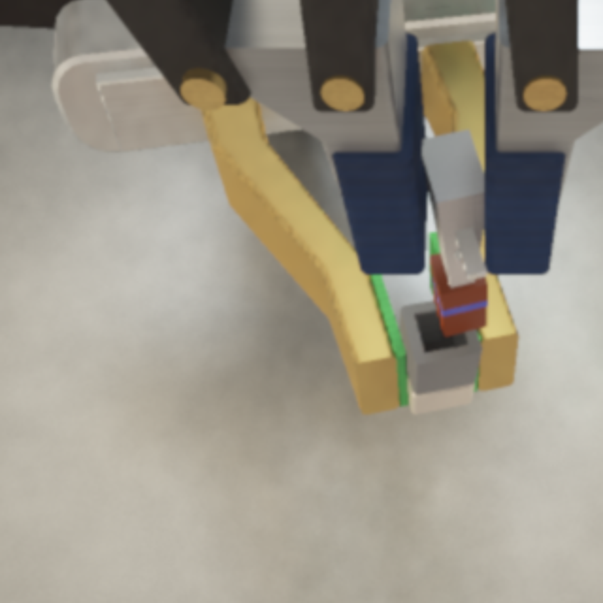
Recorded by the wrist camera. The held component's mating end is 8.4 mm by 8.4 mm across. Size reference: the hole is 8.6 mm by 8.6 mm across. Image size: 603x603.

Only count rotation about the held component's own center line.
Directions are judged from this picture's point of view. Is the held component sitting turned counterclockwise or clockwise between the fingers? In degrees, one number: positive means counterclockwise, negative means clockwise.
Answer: 15

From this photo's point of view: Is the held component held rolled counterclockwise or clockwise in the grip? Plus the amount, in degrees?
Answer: Counterclockwise, 15 degrees

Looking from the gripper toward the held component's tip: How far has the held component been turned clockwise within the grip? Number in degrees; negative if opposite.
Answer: -15

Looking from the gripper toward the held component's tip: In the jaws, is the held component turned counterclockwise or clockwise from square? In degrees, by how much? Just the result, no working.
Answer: Counterclockwise, 15 degrees
